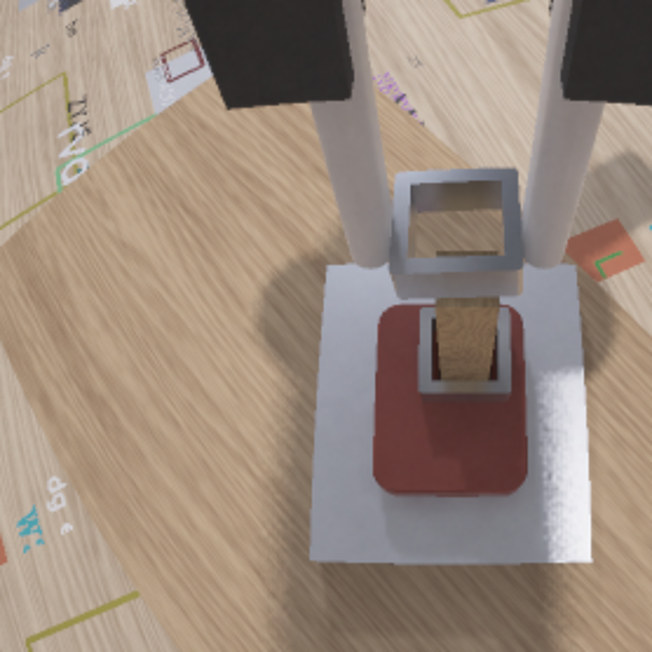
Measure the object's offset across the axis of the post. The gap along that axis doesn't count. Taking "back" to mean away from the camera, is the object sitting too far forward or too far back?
too far back
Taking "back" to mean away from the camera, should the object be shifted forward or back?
forward
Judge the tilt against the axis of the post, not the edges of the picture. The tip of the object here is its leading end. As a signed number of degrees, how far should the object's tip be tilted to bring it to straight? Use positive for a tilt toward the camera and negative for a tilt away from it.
-5°
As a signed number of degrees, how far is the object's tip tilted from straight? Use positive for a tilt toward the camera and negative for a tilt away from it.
+5°
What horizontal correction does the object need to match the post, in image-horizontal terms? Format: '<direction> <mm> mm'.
right 2.1 mm
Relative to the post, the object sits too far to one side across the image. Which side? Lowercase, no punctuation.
left
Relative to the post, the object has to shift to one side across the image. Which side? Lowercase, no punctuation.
right
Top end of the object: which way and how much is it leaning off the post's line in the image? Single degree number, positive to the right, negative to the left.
-4°
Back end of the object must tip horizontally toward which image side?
Right
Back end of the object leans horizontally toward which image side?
Left
